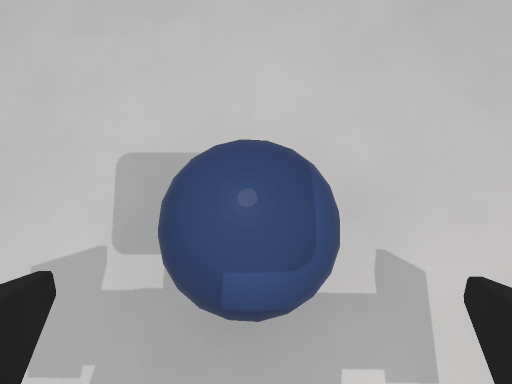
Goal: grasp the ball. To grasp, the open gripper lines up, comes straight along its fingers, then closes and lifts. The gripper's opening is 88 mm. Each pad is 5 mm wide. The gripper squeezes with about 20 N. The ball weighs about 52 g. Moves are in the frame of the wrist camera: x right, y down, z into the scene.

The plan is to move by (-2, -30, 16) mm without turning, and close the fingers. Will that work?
No.

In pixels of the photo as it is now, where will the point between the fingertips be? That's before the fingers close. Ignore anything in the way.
(250, 149)

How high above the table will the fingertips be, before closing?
61 mm
